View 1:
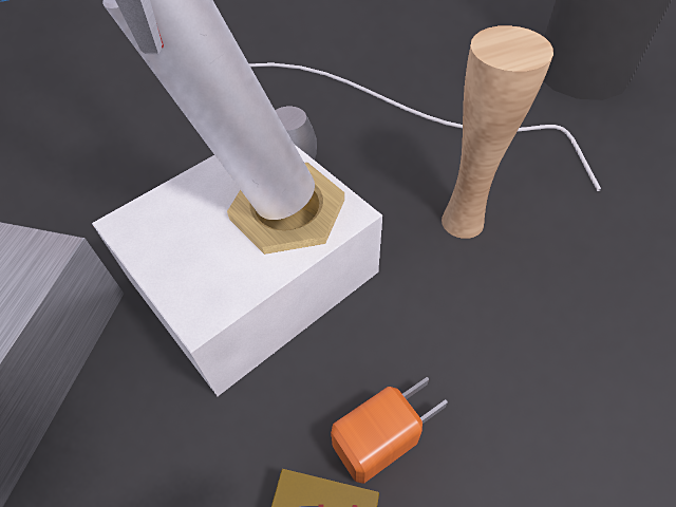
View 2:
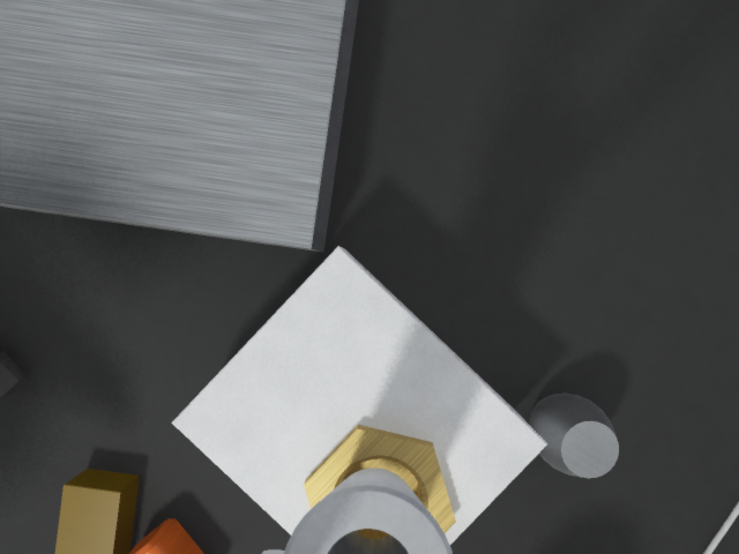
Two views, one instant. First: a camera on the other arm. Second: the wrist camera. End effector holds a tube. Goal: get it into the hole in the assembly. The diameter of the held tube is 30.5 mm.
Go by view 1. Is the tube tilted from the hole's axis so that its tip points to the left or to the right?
Right
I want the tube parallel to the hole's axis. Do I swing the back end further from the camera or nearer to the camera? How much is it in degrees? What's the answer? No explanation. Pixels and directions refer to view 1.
Nearer, 5 degrees
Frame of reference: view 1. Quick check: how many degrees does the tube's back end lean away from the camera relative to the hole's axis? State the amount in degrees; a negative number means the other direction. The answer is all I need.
5
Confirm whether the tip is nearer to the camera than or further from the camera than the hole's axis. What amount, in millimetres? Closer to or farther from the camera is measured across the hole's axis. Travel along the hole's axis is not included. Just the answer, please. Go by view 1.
Nearer, 2.0 mm
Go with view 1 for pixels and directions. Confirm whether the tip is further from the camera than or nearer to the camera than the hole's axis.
Nearer
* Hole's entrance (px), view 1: (286, 201)
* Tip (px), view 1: (284, 194)
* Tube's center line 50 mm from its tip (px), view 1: (230, 110)
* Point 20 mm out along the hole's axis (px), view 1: (281, 171)
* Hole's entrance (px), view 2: (379, 503)
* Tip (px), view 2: (374, 513)
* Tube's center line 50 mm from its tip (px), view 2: (372, 534)
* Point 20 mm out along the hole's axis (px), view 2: (380, 530)
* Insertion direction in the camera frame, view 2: [0.01, -0.02, 1.00]
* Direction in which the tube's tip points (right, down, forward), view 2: [0.02, 0.30, 0.95]
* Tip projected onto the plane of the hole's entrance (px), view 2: (374, 504)
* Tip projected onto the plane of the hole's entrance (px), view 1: (286, 204)
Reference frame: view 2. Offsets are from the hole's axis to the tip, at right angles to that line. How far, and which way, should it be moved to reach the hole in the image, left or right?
2.0 mm right
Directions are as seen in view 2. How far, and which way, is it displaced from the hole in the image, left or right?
2.0 mm left
